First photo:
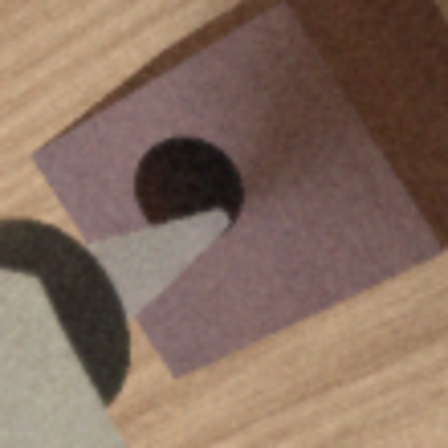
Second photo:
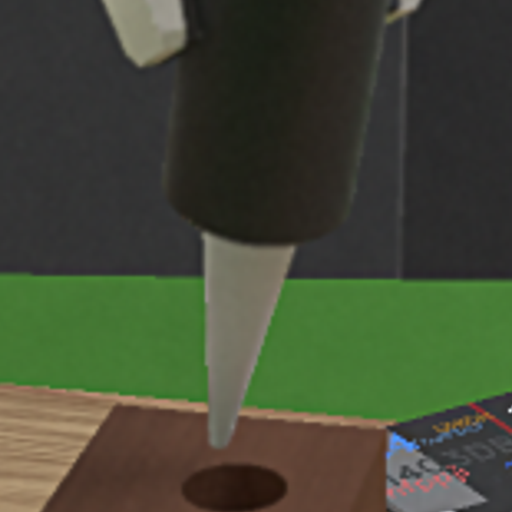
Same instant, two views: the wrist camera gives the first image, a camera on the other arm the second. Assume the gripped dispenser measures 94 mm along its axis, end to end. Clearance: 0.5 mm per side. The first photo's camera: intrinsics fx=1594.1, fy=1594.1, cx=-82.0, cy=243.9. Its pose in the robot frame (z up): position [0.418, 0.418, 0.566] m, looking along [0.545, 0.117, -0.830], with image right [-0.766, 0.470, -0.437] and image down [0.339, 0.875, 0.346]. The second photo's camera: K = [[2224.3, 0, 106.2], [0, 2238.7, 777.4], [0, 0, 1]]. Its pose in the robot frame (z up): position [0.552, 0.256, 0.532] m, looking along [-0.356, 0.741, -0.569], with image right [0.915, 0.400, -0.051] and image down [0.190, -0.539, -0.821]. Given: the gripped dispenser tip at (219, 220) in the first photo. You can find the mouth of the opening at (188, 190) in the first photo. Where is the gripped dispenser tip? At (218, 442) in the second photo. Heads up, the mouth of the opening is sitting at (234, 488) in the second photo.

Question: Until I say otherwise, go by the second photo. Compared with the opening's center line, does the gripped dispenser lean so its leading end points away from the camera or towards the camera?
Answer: away

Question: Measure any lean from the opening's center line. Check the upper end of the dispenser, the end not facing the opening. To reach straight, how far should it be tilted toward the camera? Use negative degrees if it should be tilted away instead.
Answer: -11°

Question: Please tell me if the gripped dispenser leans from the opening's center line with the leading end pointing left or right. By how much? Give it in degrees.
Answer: left, 8 degrees

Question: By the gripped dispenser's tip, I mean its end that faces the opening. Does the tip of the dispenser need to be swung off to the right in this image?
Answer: Yes.

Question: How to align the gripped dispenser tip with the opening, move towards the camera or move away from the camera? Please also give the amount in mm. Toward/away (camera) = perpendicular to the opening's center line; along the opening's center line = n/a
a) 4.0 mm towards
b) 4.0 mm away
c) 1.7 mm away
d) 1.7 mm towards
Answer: a

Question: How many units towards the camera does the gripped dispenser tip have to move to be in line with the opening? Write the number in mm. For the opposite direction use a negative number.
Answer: +4.0

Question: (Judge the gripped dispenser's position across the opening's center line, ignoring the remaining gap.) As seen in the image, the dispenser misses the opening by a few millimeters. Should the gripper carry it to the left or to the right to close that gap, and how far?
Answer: To the right, 1.5 mm
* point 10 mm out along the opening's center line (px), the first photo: (155, 225)
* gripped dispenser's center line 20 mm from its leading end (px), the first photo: (99, 288)
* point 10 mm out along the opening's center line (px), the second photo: (232, 396)
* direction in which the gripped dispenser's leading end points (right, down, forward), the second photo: [-0.09, 0.69, 0.72]
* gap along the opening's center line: 3.2 mm
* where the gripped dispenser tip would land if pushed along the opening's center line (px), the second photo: (219, 470)
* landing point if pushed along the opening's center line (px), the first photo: (229, 208)

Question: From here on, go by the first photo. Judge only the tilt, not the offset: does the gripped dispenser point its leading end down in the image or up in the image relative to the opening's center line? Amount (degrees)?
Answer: 0 degrees
